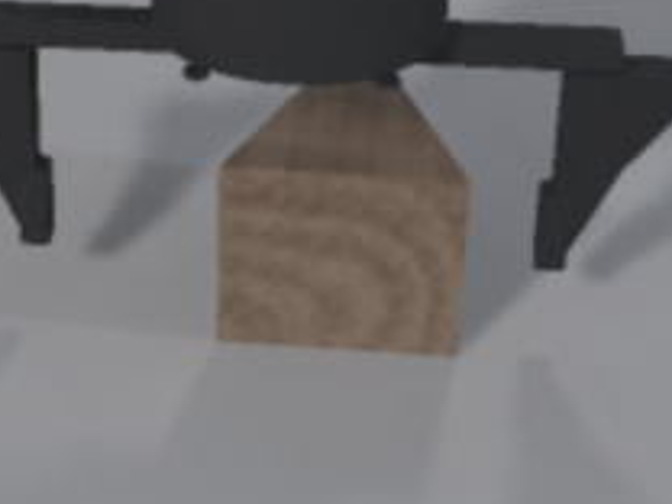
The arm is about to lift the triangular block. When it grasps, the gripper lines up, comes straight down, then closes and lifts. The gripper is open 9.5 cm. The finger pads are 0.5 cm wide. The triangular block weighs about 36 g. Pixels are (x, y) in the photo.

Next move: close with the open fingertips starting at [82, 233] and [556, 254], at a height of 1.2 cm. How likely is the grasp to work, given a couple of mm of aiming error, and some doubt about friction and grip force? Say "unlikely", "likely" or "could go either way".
likely
